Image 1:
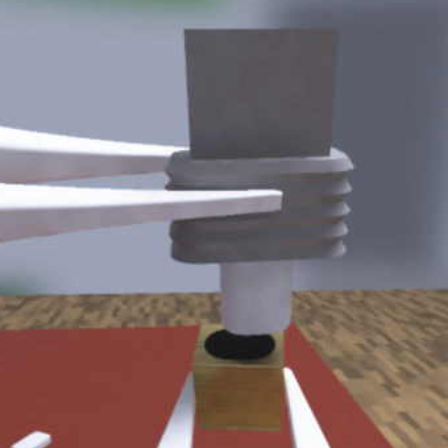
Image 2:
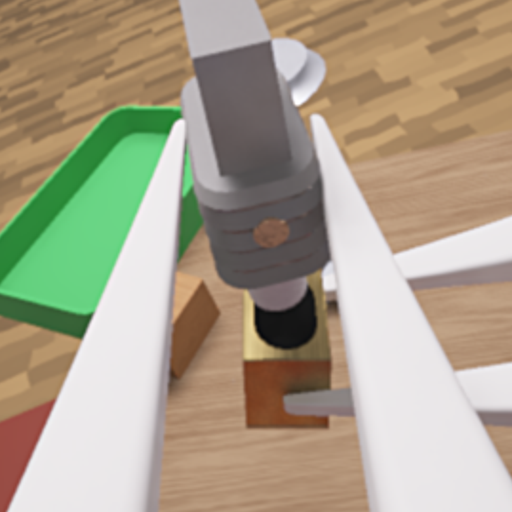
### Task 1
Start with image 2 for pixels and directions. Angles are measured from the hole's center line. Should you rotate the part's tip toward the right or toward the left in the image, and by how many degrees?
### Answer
Toward the left, 8°
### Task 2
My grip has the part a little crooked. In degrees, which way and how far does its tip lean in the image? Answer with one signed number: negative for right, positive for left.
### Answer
-8°
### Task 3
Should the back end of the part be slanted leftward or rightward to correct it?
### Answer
It should be slanted rightward.
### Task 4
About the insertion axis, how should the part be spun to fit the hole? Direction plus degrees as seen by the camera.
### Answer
CW 10°
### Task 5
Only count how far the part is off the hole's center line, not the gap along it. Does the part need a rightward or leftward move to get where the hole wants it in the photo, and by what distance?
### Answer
Rightward, 2.2 mm
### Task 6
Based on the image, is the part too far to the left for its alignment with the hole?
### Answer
Yes
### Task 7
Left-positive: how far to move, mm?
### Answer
-2.2 mm
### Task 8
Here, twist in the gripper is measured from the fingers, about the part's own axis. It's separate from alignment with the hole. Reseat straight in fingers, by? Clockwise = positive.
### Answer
+9°
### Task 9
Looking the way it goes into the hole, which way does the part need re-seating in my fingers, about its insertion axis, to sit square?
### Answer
Clockwise
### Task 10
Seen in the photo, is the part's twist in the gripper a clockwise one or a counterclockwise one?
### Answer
It's a counterclockwise twist.
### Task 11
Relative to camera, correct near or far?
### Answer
Near
